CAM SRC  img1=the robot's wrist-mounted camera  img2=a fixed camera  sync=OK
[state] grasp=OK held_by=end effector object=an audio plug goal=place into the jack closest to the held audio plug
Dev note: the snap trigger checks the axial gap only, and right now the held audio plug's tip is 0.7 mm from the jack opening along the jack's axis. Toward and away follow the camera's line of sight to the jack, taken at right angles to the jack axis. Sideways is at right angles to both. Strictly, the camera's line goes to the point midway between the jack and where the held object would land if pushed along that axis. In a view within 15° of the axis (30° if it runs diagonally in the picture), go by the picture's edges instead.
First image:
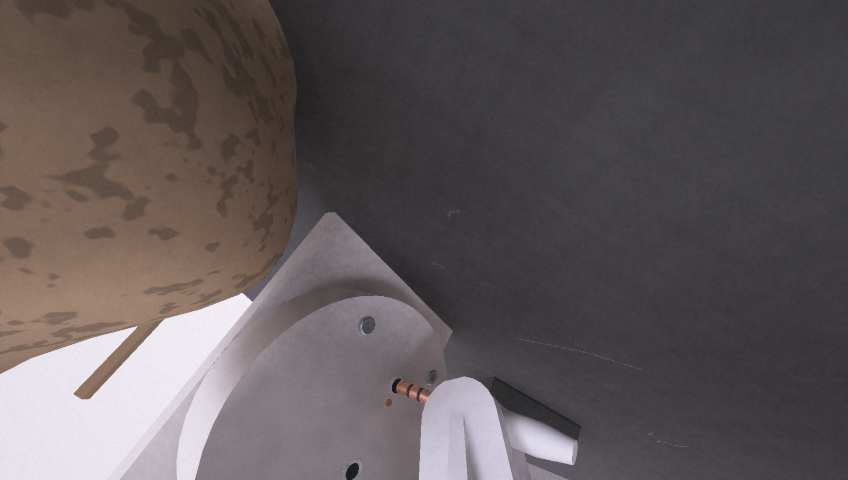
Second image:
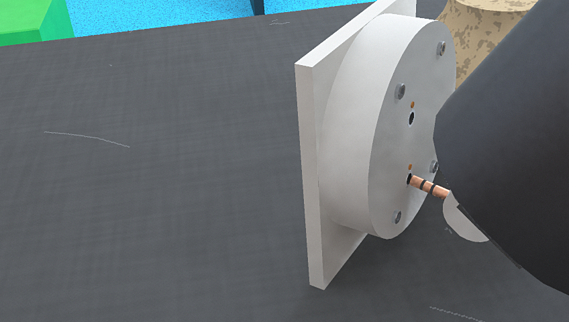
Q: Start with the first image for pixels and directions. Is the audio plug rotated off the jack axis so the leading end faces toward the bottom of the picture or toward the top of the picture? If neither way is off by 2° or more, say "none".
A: Down
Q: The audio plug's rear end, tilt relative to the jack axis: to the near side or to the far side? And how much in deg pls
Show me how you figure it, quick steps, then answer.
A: If it were straight, the audio plug would be seen about 46° from end-on
It's seen about 53° from end-on
Its rear end leans 53 - 46 = 7° to the far side, so its leading end points to the near side
Answer: Far side, 7°
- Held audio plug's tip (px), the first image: (398,386)
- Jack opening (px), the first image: (397,385)
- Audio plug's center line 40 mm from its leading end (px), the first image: (541,440)
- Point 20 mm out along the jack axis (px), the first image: (450,412)
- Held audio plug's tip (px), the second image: (411,179)
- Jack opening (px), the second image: (409,178)
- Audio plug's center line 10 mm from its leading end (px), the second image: (438,191)
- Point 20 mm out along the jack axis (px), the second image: (468,195)
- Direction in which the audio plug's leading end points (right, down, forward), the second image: [-0.78, -0.37, 0.50]
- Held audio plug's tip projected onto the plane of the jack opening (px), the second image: (408,179)
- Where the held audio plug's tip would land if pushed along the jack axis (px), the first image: (397,385)
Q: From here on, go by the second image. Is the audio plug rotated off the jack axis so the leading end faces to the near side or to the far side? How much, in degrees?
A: Far side, 2°
